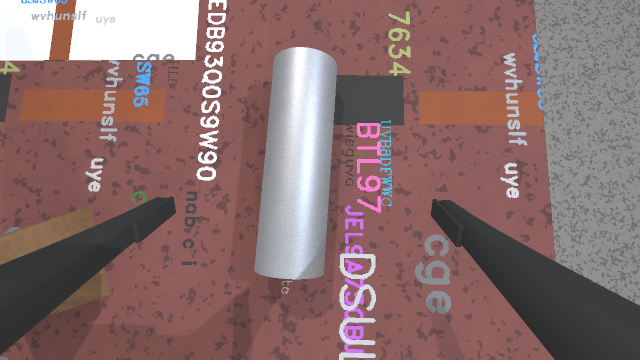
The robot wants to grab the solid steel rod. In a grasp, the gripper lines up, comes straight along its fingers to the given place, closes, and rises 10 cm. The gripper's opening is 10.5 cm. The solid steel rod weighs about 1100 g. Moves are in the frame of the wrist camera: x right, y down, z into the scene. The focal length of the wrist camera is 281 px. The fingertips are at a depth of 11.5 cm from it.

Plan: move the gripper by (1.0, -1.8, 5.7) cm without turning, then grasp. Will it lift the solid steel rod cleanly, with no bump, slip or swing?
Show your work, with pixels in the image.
Open fingertips: (238, 168) and (410, 169)
Their height above the table: 1.3 cm
Way in: clear.
The fingers overlap it by 3.0 cm from their tips.
Width at the pads: 3.8 cm
Once gripped, the pads press on it head-on.
Weight: about 1100 g
Center of mass: (297, 163)
The pads can hold that.
Answer: Yes
